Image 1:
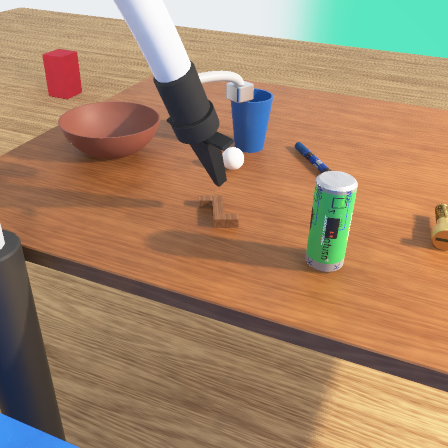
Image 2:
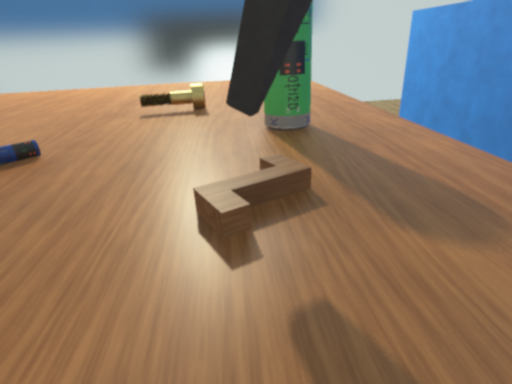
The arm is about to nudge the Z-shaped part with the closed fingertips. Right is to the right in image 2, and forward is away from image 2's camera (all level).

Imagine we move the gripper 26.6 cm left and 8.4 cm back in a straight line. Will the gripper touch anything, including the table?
Yes.
